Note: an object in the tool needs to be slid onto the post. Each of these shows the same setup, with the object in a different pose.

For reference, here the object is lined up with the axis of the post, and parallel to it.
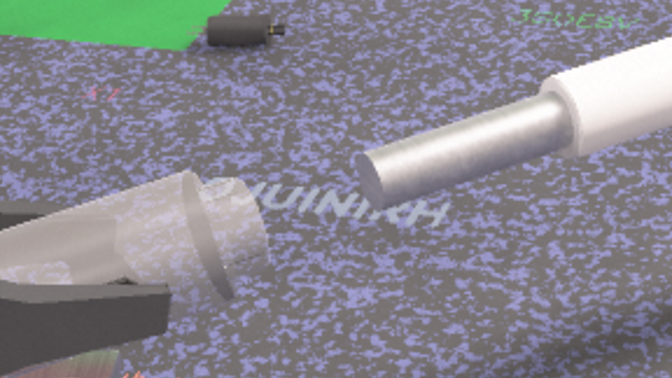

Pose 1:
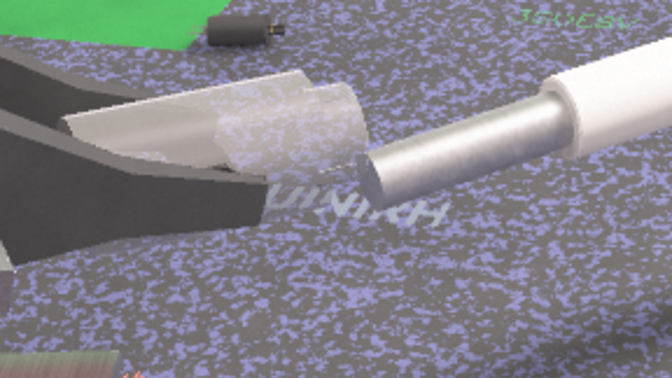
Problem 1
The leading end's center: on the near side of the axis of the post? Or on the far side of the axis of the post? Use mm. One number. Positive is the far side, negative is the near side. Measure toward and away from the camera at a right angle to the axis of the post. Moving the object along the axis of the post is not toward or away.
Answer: -7.4
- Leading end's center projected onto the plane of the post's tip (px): (364, 126)
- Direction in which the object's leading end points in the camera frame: [0.93, -0.25, 0.27]
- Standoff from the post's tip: 3.1 mm

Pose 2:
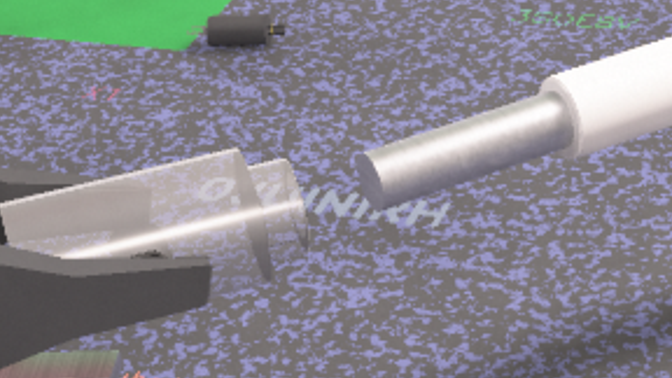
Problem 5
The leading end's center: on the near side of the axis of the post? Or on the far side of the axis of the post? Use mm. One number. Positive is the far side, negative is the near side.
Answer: -7.2
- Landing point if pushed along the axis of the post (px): (380, 177)
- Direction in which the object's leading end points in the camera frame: [0.95, -0.26, 0.15]
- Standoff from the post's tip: 20.5 mm

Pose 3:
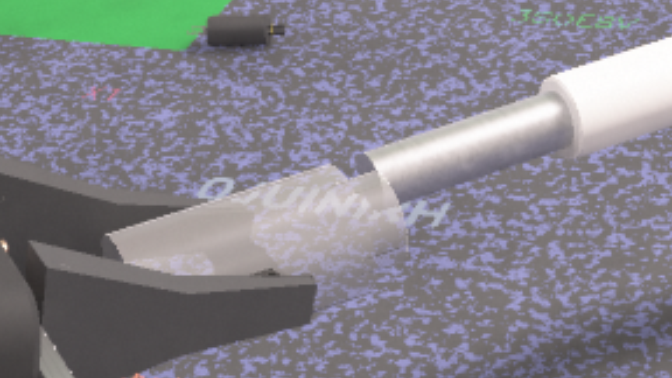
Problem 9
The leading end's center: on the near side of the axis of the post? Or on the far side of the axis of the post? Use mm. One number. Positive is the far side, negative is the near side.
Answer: -5.2
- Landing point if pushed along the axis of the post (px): (389, 216)
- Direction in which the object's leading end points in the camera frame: [0.91, -0.34, 0.25]
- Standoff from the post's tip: 0.4 mm

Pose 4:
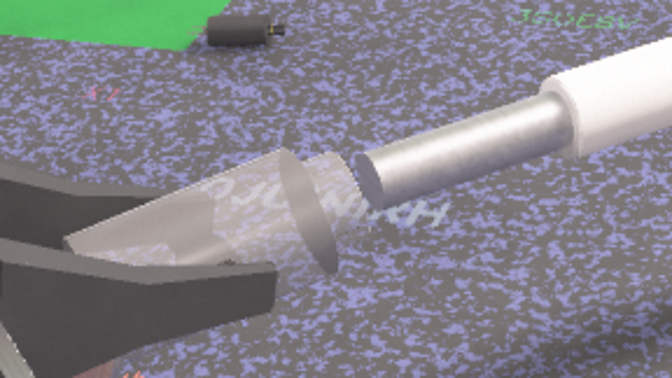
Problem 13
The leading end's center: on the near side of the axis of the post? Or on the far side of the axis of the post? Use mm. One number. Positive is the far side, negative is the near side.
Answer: -4.4
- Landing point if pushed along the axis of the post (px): (378, 185)
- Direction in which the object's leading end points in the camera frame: [0.89, -0.41, 0.20]
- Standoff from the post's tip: 7.5 mm

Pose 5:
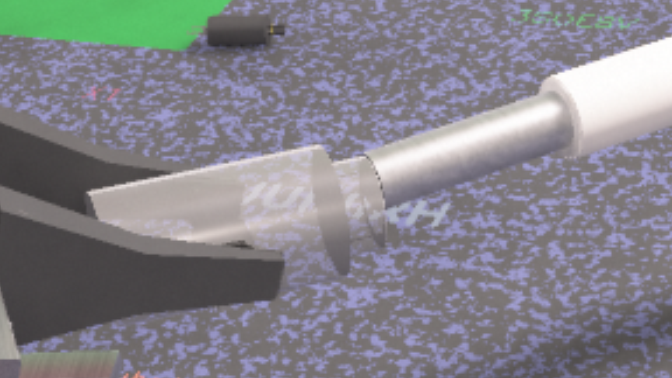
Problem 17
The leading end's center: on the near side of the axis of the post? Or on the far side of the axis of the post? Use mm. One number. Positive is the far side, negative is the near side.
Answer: -2.0
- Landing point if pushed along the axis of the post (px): (379, 200)
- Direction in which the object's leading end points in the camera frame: [0.95, -0.24, 0.20]
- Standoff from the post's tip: 1.6 mm

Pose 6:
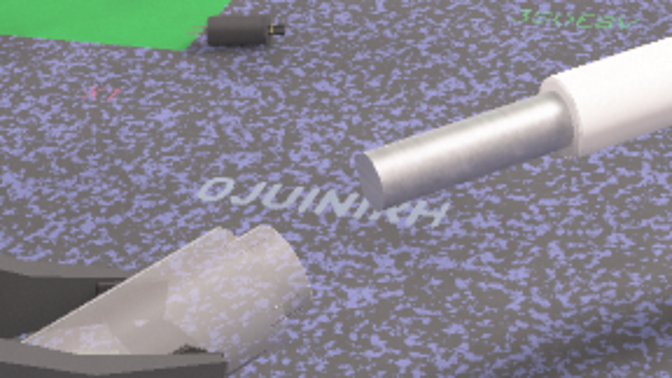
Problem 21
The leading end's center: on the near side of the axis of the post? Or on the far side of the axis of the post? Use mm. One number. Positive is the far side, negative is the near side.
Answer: 8.1
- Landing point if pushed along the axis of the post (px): (374, 234)
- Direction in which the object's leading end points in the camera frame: [0.79, -0.53, 0.30]
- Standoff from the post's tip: 22.8 mm

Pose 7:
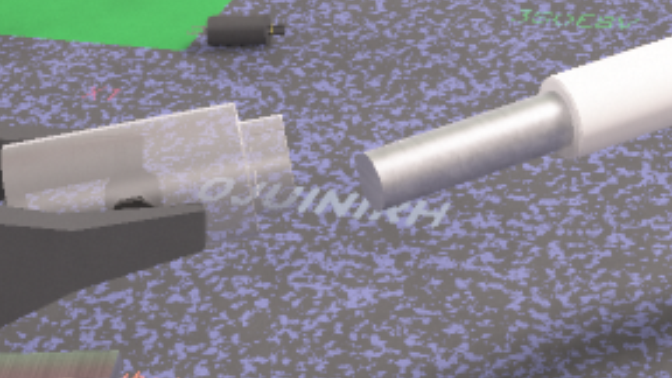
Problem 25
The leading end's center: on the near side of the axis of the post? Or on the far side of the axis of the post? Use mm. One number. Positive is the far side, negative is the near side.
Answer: 5.3
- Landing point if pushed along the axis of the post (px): (349, 142)
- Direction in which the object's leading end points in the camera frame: [0.98, -0.18, 0.00]
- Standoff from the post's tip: 14.6 mm
